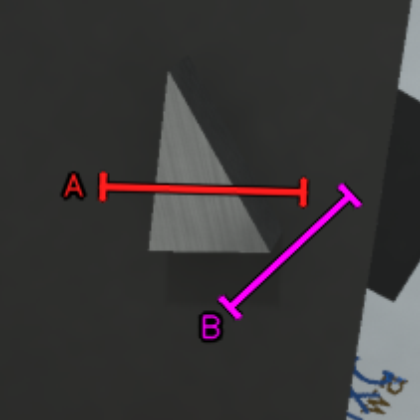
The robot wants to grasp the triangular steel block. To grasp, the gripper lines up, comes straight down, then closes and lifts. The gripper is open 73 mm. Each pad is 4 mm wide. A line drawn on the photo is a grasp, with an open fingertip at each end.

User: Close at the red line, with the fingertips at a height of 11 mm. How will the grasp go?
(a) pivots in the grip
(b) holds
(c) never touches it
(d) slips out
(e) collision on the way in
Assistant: b
